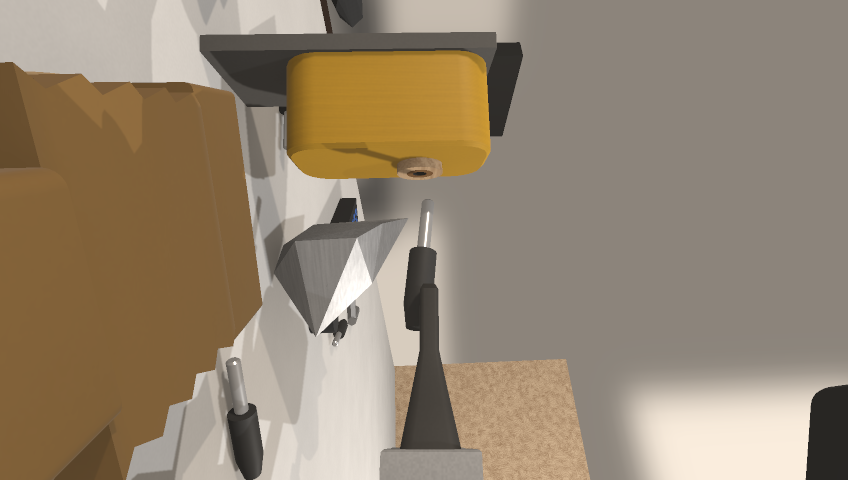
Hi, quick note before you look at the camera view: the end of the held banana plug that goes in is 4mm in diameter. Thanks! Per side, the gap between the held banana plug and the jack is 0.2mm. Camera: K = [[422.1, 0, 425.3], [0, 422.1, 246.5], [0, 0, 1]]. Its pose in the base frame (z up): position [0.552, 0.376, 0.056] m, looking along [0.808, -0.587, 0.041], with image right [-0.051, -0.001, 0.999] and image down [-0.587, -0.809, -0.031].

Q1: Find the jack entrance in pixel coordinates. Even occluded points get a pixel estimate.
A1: [419, 173]
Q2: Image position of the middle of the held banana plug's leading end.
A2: [428, 201]
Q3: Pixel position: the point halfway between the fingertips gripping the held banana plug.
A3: [428, 293]
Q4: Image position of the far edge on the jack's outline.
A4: [419, 175]
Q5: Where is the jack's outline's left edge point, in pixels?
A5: [413, 174]
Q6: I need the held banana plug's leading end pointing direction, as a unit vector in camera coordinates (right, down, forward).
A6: [0.09, -0.90, 0.42]
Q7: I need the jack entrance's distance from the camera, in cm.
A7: 13.6 cm
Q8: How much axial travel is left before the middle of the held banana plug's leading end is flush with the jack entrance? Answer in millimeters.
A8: 8.6 mm
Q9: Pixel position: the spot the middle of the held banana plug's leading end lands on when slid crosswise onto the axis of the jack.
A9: [420, 200]
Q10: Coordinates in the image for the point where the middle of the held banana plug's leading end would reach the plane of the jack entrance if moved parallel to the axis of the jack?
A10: [427, 175]
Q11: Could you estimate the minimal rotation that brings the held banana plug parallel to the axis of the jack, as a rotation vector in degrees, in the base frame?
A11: [-6, 5, 18]
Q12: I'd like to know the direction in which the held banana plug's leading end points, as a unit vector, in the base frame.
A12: [0.87, 0.48, 0.13]
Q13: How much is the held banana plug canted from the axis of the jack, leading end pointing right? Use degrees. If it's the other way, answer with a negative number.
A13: 7
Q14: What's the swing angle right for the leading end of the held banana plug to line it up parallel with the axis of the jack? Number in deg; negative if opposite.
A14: -7
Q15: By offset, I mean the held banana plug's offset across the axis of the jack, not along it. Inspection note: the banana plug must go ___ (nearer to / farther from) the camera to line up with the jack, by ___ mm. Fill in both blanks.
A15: Nearer to, 1.9 mm
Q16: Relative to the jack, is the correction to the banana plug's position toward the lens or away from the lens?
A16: Toward the lens
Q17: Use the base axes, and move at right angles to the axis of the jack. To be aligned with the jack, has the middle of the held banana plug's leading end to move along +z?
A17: no
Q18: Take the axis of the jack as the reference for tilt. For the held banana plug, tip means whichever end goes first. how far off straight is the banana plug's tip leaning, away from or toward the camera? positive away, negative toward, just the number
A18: +18°
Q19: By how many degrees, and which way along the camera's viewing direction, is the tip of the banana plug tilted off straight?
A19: 18° away from the camera
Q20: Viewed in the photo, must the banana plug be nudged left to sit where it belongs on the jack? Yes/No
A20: Yes
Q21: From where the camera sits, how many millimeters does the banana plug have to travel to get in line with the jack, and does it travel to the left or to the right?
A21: 2.4 mm, to the left
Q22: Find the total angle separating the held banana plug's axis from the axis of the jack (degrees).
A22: 20
